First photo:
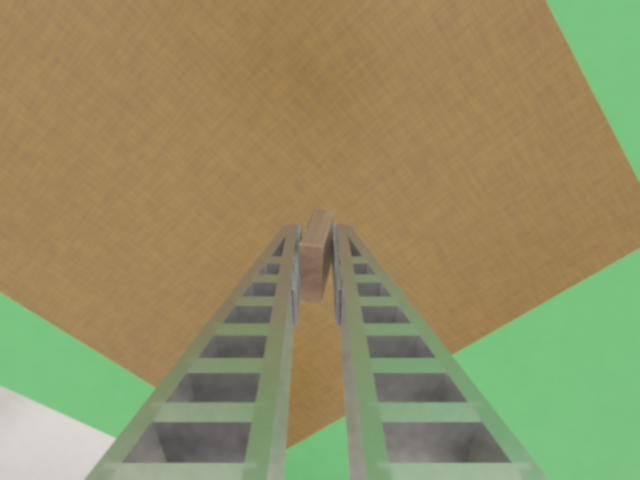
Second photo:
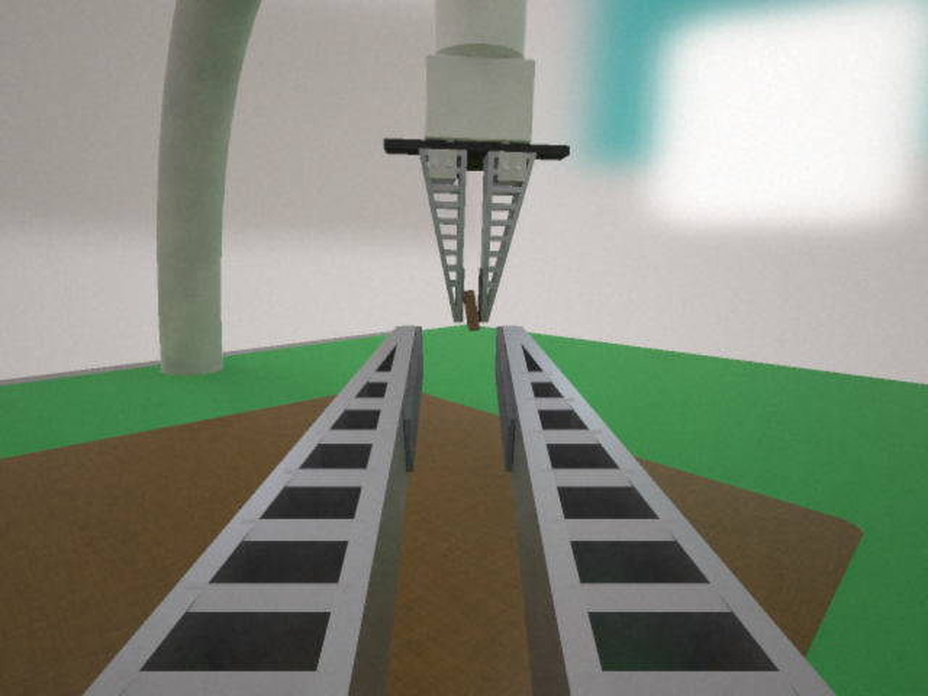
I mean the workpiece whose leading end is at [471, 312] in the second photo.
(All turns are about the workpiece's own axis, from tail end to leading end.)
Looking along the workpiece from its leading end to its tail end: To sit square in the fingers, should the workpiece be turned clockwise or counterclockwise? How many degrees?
10 degrees clockwise

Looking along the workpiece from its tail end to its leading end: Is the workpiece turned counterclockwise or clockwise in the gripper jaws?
Clockwise

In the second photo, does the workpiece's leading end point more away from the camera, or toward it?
Toward

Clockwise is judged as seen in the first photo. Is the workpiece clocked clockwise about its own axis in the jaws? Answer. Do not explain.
Yes

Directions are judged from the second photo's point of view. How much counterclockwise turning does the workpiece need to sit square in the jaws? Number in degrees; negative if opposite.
-10
